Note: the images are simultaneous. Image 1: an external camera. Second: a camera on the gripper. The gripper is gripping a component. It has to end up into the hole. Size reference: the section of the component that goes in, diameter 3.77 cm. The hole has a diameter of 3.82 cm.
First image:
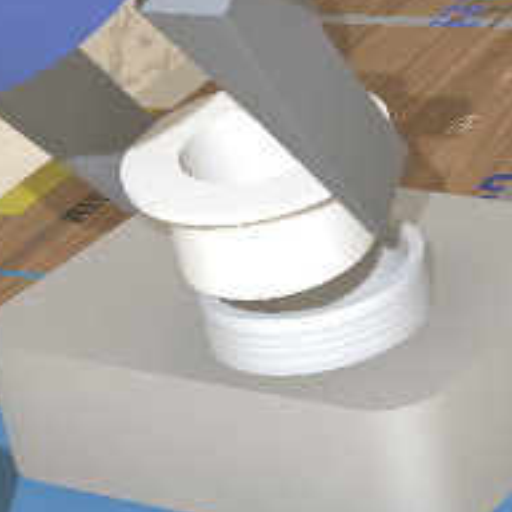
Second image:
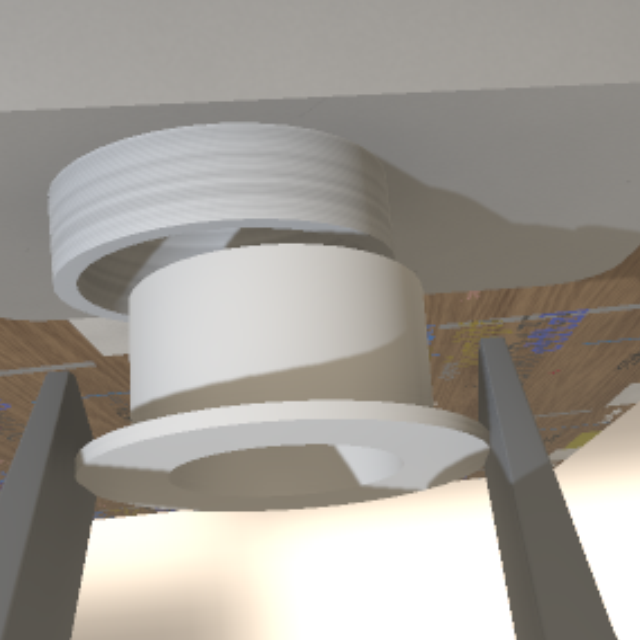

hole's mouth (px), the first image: (310, 263)
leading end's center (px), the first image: (279, 244)
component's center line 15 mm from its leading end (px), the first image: (263, 177)
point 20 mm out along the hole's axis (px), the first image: (291, 169)
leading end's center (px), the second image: (277, 303)
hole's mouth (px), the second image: (227, 279)
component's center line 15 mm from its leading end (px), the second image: (283, 415)
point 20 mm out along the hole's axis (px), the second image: (241, 431)
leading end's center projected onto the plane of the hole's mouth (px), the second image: (274, 274)
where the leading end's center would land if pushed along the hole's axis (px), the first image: (282, 262)
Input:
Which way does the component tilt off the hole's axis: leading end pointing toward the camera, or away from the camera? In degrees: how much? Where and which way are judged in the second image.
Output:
5 degrees away
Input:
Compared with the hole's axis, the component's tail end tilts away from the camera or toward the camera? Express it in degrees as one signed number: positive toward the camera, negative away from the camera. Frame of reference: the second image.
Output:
5
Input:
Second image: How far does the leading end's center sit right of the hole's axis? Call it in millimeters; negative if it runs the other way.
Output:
6
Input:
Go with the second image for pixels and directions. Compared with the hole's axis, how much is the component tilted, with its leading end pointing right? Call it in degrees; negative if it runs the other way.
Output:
2
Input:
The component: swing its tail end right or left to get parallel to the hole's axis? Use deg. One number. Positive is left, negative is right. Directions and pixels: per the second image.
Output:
-2
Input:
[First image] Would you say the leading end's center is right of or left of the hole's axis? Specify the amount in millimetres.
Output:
5 mm left
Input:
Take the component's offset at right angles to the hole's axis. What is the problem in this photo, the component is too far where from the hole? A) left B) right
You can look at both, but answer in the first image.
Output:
A
